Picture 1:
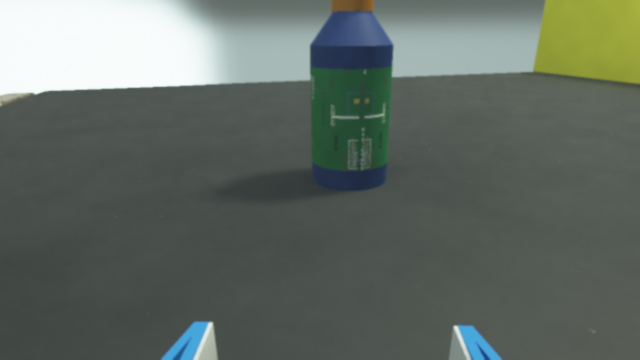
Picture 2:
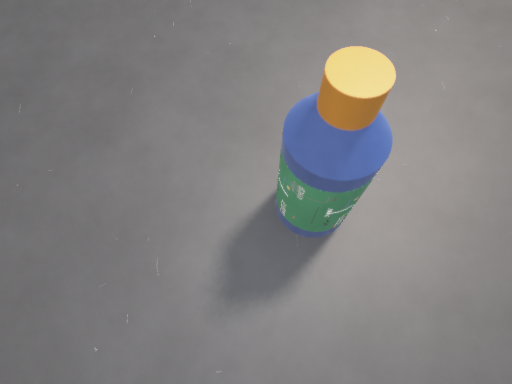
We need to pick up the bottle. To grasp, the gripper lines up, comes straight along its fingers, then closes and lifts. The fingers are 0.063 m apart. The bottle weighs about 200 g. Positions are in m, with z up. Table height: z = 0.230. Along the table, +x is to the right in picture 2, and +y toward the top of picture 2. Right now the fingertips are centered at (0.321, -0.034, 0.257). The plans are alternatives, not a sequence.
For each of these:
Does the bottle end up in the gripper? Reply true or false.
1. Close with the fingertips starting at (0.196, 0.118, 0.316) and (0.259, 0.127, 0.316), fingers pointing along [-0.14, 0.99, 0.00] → false
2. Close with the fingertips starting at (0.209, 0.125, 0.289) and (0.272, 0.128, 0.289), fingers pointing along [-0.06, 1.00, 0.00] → false
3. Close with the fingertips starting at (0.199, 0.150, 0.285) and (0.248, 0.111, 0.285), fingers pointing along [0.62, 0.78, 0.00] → false
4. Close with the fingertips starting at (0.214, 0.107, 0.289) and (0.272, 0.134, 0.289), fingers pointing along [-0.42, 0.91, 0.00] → false
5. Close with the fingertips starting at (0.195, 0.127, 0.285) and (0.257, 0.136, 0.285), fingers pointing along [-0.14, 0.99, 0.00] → false
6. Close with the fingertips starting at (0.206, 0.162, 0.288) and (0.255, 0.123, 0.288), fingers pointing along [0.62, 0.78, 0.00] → true
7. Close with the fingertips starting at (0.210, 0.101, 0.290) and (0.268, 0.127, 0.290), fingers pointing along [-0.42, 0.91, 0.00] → false
